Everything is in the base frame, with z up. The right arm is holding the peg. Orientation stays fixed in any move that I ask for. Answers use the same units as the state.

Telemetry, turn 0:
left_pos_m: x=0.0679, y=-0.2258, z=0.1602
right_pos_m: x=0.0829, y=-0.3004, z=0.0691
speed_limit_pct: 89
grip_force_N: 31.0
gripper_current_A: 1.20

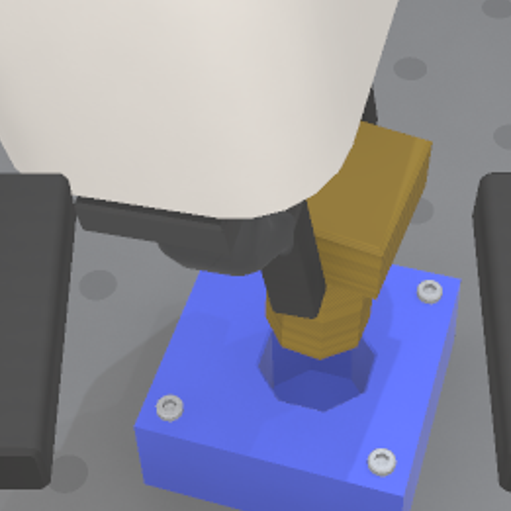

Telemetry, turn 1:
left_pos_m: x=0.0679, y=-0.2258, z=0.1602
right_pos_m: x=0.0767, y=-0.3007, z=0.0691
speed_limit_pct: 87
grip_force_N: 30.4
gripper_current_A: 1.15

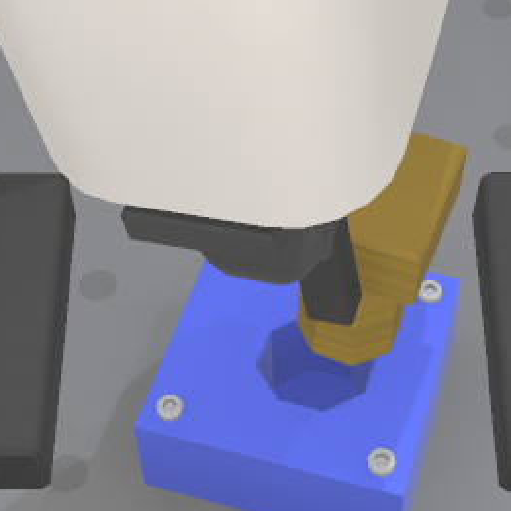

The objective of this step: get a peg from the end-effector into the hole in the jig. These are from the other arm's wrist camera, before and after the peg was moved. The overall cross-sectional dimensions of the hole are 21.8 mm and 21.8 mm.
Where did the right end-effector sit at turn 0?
x=0.0829, y=-0.3004, z=0.0691
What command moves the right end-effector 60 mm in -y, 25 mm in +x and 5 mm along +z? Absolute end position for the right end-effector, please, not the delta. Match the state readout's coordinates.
x=0.1017, y=-0.3607, z=0.0741
